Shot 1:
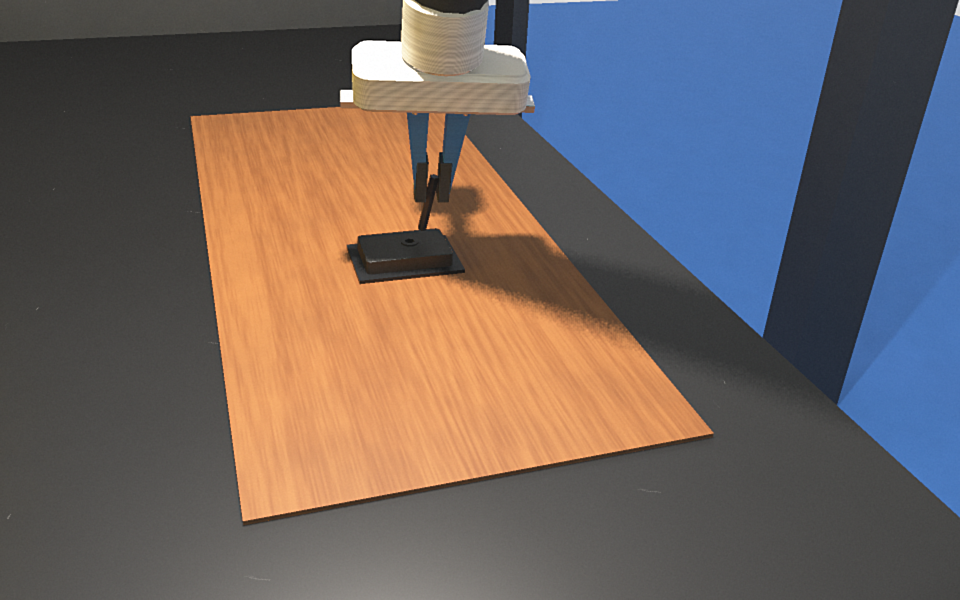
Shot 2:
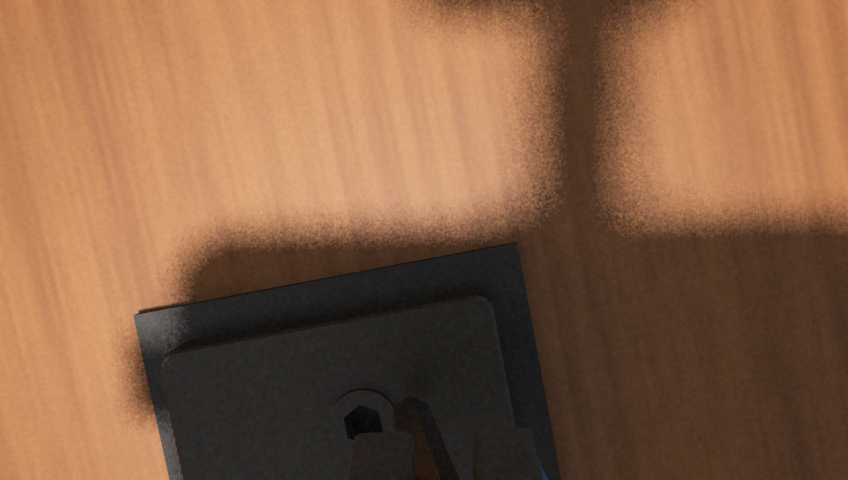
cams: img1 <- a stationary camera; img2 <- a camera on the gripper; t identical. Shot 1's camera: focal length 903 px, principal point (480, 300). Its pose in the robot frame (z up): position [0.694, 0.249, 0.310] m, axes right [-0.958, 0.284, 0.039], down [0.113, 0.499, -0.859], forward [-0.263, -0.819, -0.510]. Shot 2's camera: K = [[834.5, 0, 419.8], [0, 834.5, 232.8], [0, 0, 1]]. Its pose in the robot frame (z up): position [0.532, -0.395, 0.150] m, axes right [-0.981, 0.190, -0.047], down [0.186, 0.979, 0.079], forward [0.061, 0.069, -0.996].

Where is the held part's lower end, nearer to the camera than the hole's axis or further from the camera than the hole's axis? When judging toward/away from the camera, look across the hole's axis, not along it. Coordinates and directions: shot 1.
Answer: Further

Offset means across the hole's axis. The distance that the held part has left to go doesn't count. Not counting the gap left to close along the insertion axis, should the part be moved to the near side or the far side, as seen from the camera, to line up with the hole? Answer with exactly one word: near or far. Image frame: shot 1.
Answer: near

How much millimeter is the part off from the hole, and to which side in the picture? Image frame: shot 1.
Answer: 9.2 mm to the right

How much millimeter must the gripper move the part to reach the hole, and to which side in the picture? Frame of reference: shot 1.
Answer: 9.2 mm to the left

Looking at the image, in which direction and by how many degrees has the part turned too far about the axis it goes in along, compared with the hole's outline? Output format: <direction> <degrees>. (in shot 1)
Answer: clockwise 9

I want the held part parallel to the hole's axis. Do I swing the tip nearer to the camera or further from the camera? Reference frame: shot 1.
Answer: Nearer

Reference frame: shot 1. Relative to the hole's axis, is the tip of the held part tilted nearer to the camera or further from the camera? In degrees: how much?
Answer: Further, 5°

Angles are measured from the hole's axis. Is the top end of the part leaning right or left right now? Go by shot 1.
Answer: Right
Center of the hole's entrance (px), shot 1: (409, 240)
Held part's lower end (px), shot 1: (421, 228)
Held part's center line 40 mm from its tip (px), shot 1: (432, 183)
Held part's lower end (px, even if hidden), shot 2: (410, 413)
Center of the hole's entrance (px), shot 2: (363, 425)
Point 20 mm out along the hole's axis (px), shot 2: (349, 462)
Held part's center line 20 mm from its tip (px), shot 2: (427, 462)
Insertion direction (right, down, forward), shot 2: [0.05, -0.08, 1.00]
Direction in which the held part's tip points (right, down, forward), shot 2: [-0.15, -0.17, 0.97]
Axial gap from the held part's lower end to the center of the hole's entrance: 7.7 mm
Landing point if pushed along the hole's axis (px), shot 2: (412, 401)
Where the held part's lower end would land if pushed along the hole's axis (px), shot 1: (421, 238)
